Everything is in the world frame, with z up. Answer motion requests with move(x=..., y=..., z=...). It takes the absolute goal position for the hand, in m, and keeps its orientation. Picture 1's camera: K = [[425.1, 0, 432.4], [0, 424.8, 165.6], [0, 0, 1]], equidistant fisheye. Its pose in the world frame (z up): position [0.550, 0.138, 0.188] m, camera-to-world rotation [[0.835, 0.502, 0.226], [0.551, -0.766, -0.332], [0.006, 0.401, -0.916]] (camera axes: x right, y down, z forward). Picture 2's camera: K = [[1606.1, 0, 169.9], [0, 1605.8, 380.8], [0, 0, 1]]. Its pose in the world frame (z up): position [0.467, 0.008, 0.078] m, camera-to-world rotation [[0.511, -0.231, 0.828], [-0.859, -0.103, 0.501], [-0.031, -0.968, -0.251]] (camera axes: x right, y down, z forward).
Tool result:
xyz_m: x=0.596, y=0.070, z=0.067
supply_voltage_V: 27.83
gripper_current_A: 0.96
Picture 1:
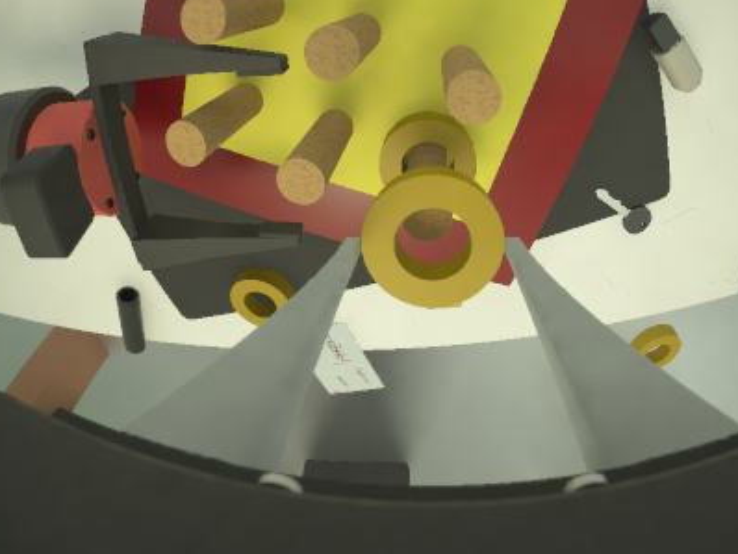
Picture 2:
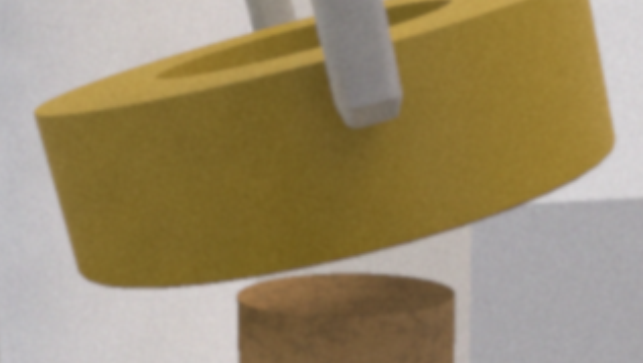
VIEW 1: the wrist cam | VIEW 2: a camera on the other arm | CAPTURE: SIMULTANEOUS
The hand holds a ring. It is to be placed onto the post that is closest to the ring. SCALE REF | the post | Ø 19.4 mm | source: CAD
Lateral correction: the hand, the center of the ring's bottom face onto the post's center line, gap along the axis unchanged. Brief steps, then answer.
Now at x=0.596, y=0.070, z=0.067
Move by x=-0.002, y=-0.001, z=0.000
x: 0.596 - 0.002 = 0.594
y: 0.070 - 0.001 = 0.069
z: 0.067 + 0.000 = 0.067
Answer: move(x=0.594, y=0.069, z=0.067)
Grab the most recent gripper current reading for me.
0.96 A
